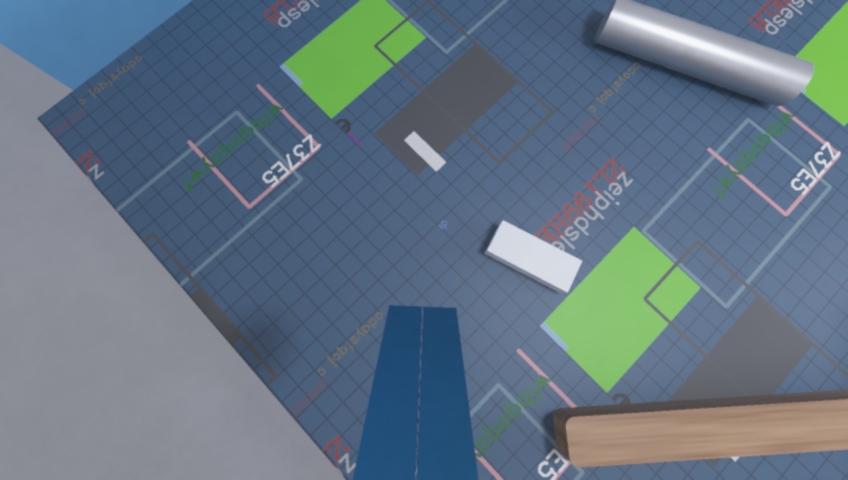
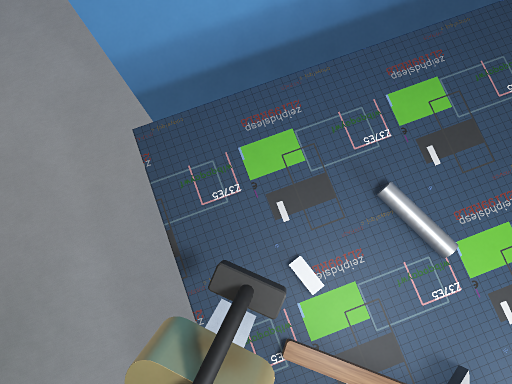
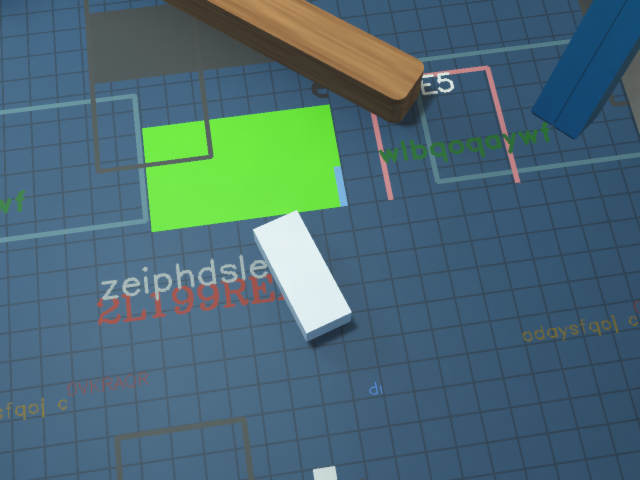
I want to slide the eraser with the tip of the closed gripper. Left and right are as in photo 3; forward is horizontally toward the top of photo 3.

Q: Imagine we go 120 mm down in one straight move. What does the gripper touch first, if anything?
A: Nothing
